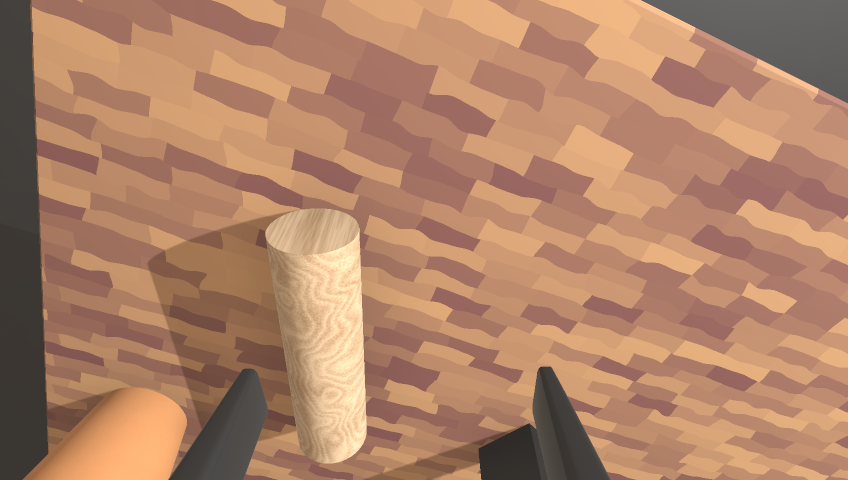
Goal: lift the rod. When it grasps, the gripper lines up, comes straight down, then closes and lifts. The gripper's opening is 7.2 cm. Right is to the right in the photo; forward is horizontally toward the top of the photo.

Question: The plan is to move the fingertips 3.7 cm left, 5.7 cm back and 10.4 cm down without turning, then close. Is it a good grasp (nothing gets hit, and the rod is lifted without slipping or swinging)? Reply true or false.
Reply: true

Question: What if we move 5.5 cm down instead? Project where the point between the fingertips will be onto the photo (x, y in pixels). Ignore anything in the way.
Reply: [406, 268]

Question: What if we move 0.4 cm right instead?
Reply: [414, 389]

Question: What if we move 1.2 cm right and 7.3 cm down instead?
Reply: [439, 243]

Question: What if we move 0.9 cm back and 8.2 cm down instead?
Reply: [409, 250]

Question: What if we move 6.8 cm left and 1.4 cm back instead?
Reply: [159, 422]
